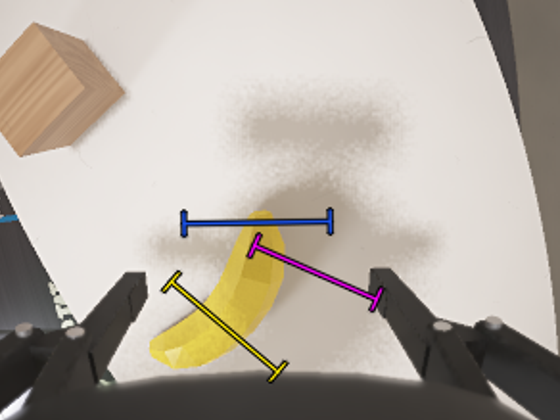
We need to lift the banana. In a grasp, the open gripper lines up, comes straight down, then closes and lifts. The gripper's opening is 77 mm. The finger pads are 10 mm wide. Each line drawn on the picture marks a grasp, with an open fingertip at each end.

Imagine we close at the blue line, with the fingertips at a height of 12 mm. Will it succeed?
No
